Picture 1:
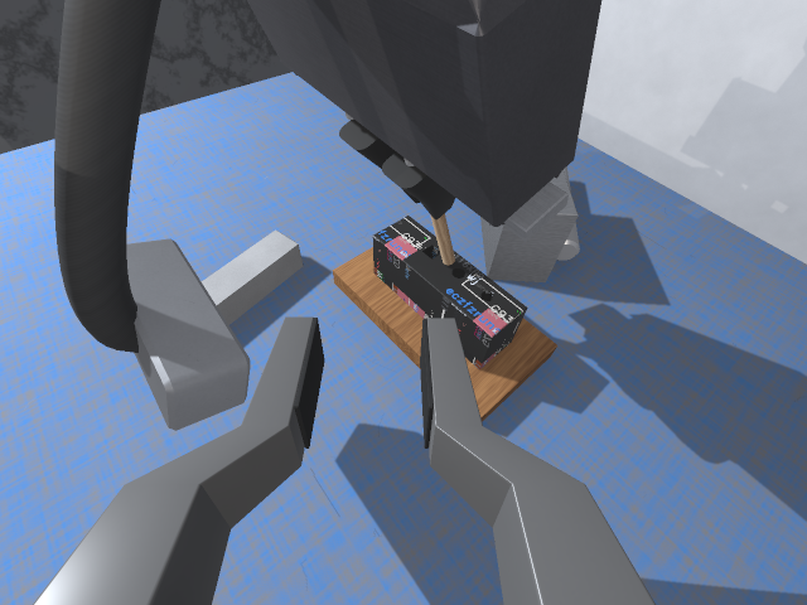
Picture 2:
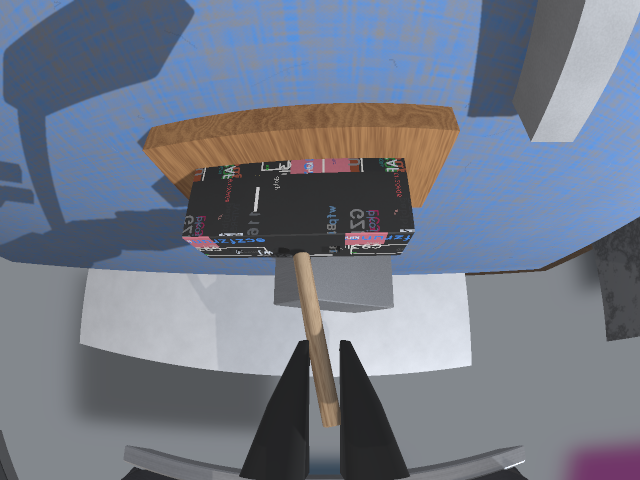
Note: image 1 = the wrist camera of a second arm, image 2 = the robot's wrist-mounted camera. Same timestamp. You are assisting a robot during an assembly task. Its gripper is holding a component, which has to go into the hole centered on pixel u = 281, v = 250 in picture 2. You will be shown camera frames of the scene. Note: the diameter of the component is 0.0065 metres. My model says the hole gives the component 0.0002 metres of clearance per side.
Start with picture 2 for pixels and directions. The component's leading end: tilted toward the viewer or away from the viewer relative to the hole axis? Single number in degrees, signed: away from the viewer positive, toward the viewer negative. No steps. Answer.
14
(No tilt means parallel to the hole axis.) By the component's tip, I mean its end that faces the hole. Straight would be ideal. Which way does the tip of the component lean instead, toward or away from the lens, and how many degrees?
Away from the lens, 14°
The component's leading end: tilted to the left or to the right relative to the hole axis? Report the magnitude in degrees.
9° left
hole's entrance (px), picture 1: (458, 273)
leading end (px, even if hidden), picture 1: (449, 261)
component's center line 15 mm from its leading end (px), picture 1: (444, 240)
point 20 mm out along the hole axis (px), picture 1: (464, 244)
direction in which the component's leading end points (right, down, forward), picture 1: [0.25, 0.59, 0.76]
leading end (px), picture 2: (301, 255)
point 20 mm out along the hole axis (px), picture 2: (279, 300)
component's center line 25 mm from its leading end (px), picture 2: (311, 315)
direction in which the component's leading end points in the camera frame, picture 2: [-0.19, -0.82, 0.54]
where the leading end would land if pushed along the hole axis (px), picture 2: (301, 250)
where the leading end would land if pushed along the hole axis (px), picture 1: (448, 263)
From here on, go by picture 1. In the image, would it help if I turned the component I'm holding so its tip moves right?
No
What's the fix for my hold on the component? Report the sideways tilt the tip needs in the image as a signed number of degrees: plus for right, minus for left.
-17°
